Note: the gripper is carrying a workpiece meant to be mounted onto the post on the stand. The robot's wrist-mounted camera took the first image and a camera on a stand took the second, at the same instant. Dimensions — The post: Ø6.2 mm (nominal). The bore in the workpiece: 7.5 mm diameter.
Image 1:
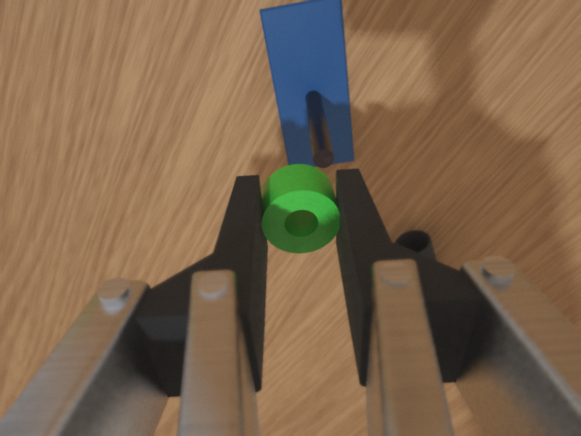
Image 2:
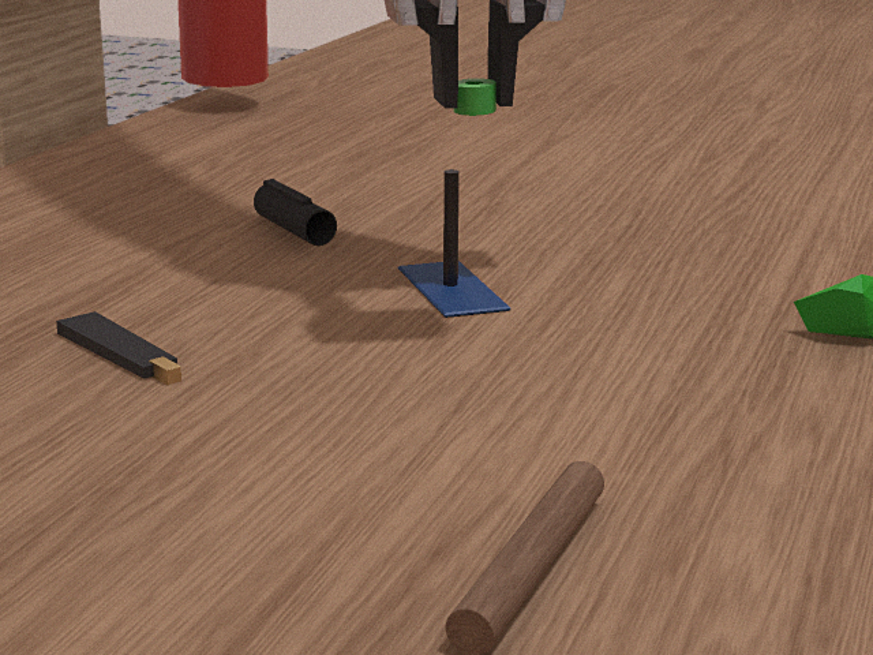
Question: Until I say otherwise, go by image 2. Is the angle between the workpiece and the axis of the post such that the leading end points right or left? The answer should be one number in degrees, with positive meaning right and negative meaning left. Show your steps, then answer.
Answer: Leading end at [474, 111]
10 mm back along its center line: [474, 86]
If it were straight, that would be at [475, 86]
The difference has a component of 0.9 px left
At about 2.51 px/mm, that's 0.9 / 2.51 = 0.4 mm
Its back end leans asin(0.4 / 10) = 2° that way, so its leading end points right
Answer: 2
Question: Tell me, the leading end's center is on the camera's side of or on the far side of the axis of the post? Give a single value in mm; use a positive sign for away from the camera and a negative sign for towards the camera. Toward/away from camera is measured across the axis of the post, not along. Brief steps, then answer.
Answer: Image 2: leading end at [474, 111], post at [451, 171]
Image 1: leading end at [297, 195], post at [323, 158]
Let g be the gap along the axis, d the offset away from image 2's camera, and s the offset to the right in image 2
s ≈ 9.1 mm
In image 2 it looks 24.1 mm out along the axis: 0.97 g + 0.25 d = 24.1
In image 1 it looks 7.4 mm out along the axis: 0.49 g + 0.82 d - 0.31 s = 7.4
Solving: g = 25.6 mm, d = -2.8 mm
Answer: -2.8
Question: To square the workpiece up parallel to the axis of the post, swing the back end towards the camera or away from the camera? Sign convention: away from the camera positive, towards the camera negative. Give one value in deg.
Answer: 0
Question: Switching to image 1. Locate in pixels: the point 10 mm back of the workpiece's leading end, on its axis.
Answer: [300, 219]
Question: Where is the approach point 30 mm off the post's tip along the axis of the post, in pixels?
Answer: [333, 220]
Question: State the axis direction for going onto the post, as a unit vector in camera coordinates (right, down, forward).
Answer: [-0.02, -0.60, 0.80]
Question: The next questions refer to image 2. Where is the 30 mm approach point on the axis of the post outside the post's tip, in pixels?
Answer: [452, 98]
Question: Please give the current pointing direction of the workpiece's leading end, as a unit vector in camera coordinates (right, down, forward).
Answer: [0.03, 0.93, 0.35]
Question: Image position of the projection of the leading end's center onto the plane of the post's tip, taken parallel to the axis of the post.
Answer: [473, 173]
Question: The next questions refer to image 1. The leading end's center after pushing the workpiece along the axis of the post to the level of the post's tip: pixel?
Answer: [294, 145]
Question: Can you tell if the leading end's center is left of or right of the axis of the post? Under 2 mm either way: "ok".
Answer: left
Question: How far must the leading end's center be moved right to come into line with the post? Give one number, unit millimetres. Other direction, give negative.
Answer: 7.8
